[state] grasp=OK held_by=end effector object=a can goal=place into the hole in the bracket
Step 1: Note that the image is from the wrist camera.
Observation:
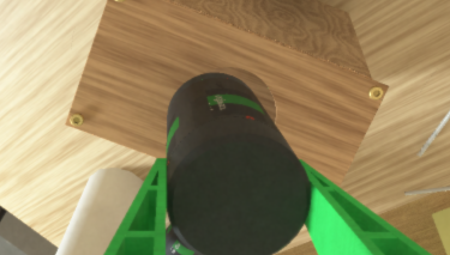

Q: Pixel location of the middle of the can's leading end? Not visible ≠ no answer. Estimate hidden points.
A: (213, 116)
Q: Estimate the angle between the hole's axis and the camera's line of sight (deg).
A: 17
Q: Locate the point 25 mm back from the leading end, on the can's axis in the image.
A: (218, 135)
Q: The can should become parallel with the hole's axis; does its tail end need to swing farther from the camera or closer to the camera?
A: closer
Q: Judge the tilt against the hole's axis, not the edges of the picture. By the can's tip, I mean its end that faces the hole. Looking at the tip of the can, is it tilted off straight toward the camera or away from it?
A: Toward
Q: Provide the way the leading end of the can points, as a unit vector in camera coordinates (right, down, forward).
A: [-0.02, -0.26, 0.97]
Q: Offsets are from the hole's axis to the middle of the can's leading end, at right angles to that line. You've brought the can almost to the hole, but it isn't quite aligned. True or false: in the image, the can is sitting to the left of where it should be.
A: True
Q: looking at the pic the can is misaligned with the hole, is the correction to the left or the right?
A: to the right
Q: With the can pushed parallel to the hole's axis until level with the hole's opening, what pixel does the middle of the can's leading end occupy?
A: (211, 108)
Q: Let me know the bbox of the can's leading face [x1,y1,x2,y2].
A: [171, 75, 255, 155]
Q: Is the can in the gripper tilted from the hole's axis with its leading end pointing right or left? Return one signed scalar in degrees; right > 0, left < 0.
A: -2
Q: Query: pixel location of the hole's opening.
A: (227, 115)
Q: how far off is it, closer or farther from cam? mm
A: closer, 6 mm
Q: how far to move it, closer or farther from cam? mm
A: farther, 6 mm
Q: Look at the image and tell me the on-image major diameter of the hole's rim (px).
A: 99
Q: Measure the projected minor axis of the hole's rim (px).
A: 94
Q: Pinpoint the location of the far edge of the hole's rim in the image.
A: (238, 160)
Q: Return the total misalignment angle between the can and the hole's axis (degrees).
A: 3
